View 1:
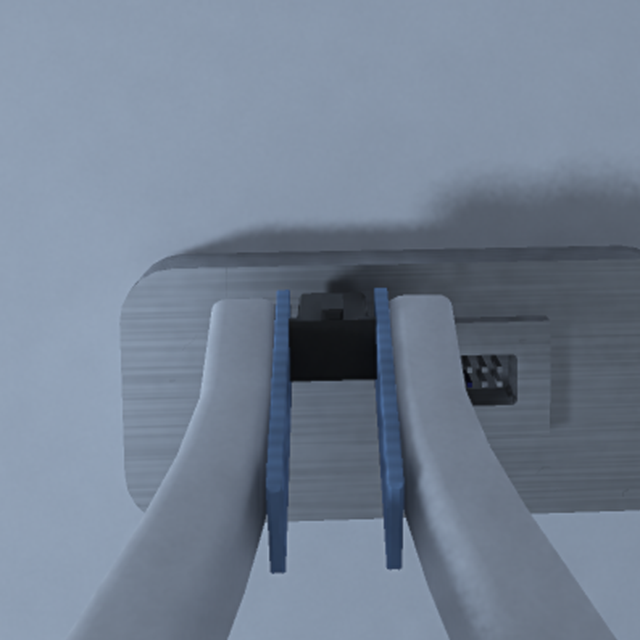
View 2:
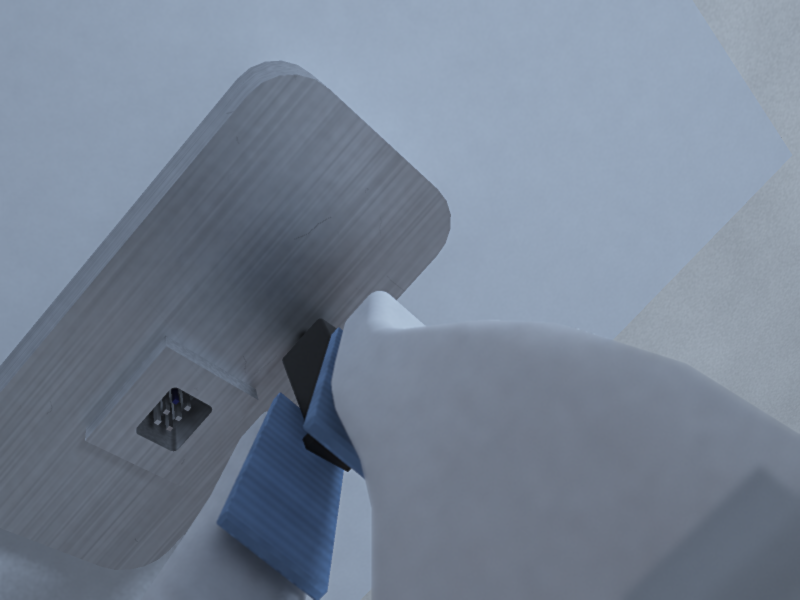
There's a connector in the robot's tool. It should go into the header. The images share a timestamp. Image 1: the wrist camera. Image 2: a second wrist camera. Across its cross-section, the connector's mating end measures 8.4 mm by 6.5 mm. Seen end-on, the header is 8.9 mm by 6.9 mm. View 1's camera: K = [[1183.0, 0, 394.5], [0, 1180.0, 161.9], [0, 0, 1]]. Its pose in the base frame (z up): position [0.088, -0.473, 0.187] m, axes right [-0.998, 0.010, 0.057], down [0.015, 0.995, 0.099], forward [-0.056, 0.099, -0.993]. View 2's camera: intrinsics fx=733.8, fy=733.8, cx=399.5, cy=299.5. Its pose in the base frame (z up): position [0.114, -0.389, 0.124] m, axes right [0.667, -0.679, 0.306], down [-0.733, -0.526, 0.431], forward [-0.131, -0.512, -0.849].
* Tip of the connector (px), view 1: (332, 316)
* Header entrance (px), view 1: (484, 380)
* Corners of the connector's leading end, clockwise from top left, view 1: (299, 292), (364, 291), (365, 340), (300, 342)
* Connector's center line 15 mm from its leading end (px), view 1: (332, 342)
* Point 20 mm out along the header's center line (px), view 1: (507, 429)
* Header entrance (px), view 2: (174, 420)
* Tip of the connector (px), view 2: (316, 349)
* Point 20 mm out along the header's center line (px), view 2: (182, 519)
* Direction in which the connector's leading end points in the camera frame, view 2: [-0.33, -0.45, 0.83]
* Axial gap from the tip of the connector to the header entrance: 0 mm
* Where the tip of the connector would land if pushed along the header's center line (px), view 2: (316, 348)
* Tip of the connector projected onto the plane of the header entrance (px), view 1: (332, 316)

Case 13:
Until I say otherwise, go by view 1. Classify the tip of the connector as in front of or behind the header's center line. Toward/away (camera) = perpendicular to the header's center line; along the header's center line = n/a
In front

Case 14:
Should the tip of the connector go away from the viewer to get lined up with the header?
Yes

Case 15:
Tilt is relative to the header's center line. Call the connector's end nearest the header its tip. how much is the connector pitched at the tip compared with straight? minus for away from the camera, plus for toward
-2°

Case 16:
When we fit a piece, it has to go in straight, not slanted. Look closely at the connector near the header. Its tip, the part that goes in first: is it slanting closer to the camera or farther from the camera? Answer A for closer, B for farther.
B

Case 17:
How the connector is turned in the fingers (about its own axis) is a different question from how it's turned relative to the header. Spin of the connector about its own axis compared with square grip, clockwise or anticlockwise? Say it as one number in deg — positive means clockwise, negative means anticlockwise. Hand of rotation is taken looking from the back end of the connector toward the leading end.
0

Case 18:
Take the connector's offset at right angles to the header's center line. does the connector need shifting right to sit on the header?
yes

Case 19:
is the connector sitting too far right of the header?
no
